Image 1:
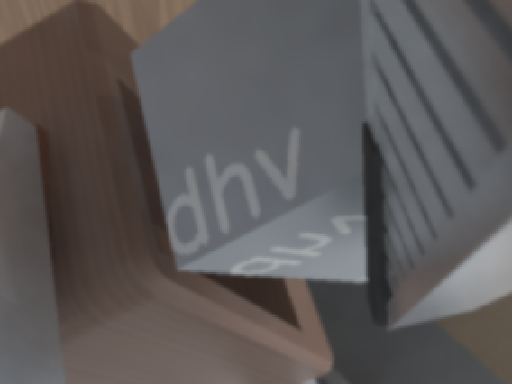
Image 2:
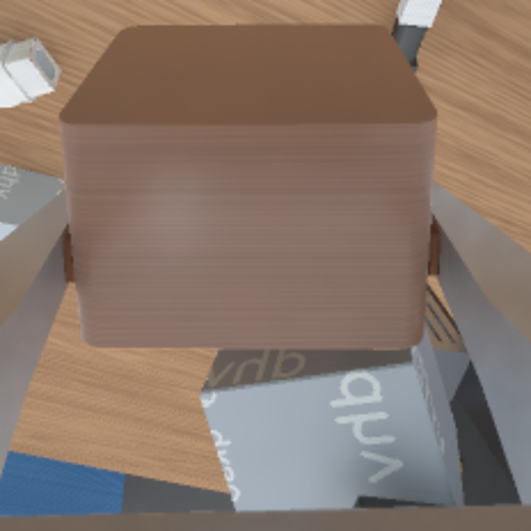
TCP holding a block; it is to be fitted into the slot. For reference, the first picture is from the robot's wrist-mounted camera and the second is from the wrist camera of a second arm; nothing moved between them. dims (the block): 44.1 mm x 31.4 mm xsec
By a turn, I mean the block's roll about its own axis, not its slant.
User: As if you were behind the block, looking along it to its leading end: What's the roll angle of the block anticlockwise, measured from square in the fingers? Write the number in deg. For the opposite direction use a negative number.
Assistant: +22

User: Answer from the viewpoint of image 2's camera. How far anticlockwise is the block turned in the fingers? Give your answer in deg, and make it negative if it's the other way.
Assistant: -22

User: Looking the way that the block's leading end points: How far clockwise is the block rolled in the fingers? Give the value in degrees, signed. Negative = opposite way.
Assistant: -22

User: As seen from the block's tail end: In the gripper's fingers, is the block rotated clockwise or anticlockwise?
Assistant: anticlockwise
